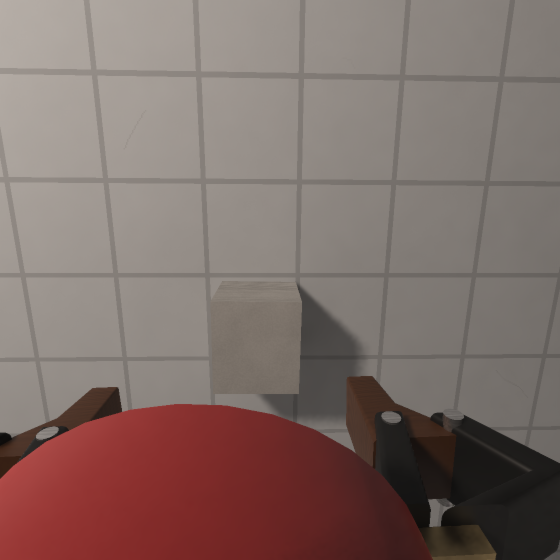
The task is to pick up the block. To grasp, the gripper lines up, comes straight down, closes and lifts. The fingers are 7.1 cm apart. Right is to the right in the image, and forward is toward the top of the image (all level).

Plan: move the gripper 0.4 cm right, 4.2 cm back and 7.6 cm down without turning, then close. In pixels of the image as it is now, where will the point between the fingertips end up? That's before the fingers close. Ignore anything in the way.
(257, 393)

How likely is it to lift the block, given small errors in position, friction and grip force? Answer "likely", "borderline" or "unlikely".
unlikely
